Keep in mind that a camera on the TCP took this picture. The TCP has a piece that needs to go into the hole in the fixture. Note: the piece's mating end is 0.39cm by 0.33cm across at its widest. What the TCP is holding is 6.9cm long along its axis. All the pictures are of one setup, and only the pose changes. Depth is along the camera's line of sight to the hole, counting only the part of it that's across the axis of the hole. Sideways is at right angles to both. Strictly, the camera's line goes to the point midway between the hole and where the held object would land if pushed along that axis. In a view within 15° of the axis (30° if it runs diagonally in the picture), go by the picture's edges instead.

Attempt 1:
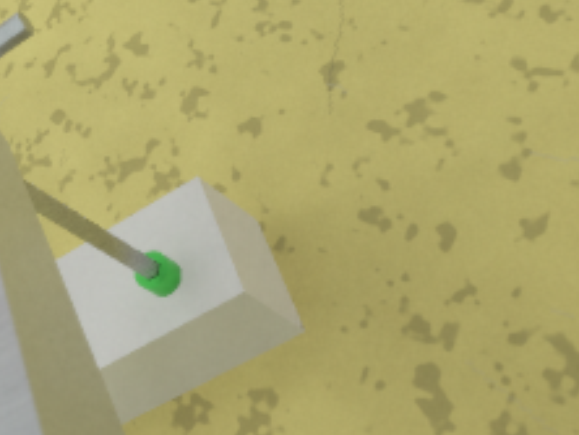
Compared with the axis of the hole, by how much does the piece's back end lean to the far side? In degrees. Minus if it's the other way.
0
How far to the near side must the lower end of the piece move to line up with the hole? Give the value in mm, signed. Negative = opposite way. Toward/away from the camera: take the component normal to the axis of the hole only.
0.0
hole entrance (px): x=150, y=269
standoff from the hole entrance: 0.2 mm

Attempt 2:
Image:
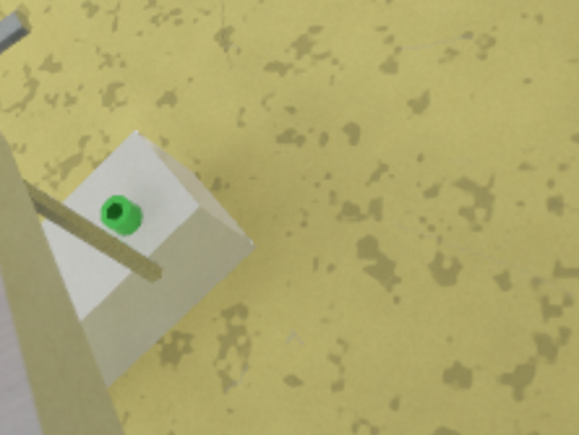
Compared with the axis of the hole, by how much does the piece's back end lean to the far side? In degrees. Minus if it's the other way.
1
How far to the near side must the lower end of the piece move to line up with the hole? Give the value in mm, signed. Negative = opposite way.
-23.4
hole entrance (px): x=114, y=211
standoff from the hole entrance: 10.2 mm

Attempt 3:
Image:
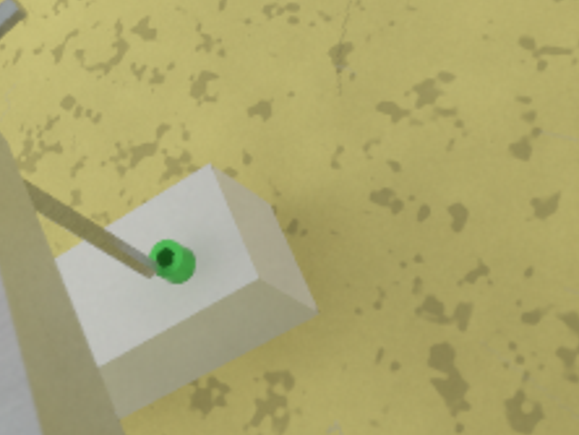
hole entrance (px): x=165, y=257
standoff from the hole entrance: 2.5 mm

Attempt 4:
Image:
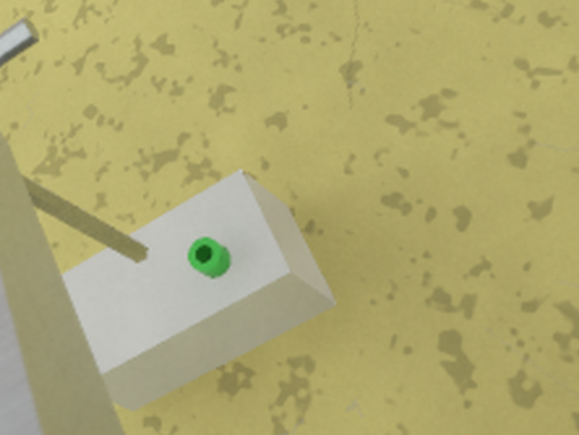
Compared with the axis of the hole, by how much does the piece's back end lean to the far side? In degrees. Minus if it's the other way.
-1
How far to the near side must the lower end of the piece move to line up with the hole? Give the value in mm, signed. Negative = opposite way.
-5.2
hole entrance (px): x=203, y=254
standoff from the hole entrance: 26.2 mm

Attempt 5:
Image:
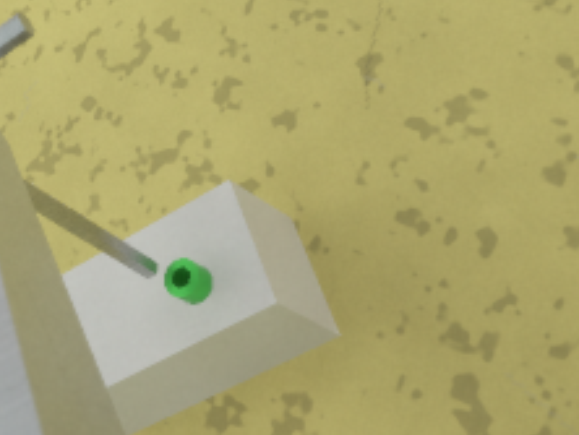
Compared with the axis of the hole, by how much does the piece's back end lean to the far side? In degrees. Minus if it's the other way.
0
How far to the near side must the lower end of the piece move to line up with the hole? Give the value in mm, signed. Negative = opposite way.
5.4
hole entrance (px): x=181, y=277
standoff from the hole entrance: 1.7 mm

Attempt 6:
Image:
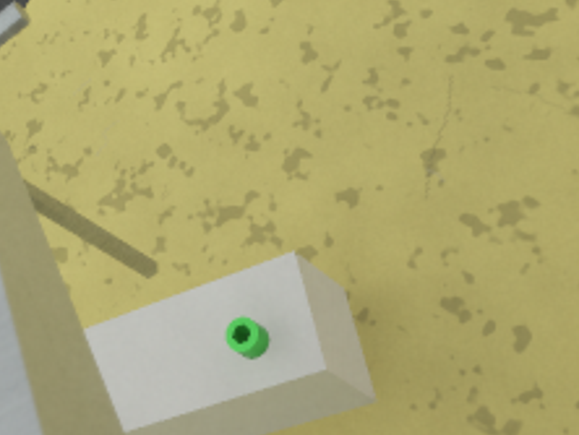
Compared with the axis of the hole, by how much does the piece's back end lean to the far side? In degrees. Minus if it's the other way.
0
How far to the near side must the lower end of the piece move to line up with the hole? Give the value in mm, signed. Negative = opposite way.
-0.1
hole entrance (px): x=241, y=334
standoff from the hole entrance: 34.8 mm

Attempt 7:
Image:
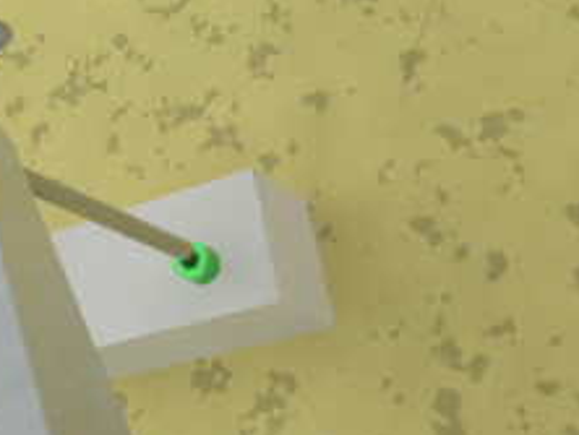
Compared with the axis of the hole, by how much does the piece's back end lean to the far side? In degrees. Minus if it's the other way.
9
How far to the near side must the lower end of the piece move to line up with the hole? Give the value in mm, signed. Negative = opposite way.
-1.6
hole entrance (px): x=189, y=259
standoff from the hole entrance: 5.0 mm

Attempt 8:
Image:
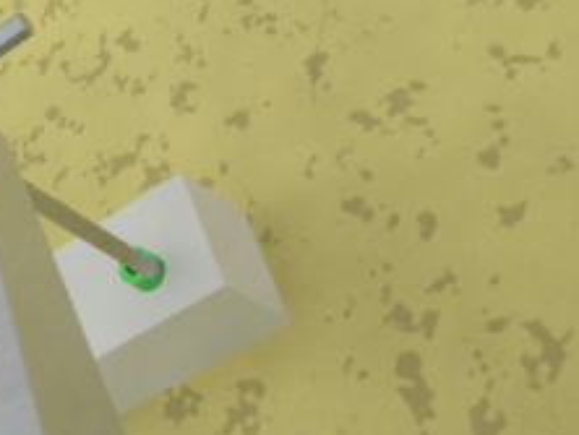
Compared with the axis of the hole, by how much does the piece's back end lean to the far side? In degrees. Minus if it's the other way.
-1
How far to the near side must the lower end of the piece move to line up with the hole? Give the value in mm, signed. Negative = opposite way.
-3.8
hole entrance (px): x=134, y=265
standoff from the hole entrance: 0.2 mm
